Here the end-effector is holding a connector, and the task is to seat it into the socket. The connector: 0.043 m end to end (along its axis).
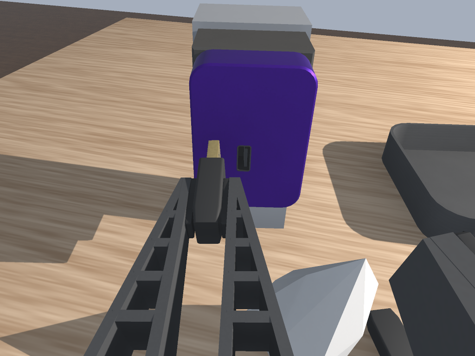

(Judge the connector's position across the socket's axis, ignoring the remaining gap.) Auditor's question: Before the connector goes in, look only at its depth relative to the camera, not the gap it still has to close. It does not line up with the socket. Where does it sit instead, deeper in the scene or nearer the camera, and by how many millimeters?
Nearer the camera, 6 mm

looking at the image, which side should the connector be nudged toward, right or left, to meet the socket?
right

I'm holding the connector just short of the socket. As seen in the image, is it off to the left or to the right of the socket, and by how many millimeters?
To the left, 13 mm

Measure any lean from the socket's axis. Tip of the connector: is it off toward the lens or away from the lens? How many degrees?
Toward the lens, 10.0°
